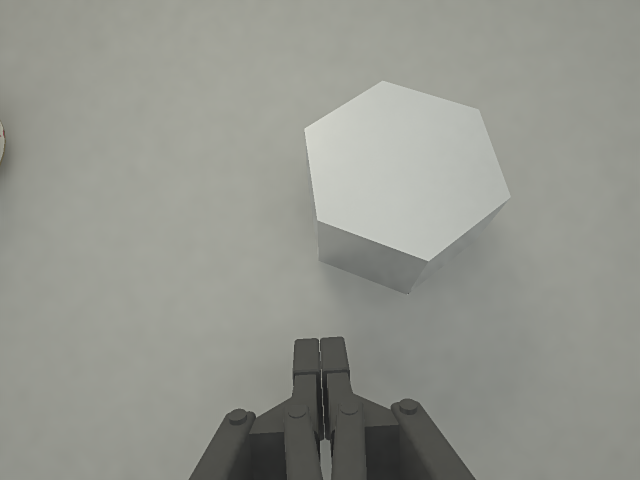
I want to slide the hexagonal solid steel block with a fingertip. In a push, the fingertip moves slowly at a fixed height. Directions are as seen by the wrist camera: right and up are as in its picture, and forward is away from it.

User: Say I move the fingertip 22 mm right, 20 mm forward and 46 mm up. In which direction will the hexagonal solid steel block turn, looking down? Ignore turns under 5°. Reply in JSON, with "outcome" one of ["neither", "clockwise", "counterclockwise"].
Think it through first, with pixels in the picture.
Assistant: The push goes from (321, 370) to (374, 242).
In the picture, it goes mostly up.
The center of mass is at (395, 188). Projected to the push's height, it's at (392, 197).
The push's line passes through the center of mass.
Pushing up, through the center of mass, slides it with almost no turn.
Answer: {"outcome": "neither"}
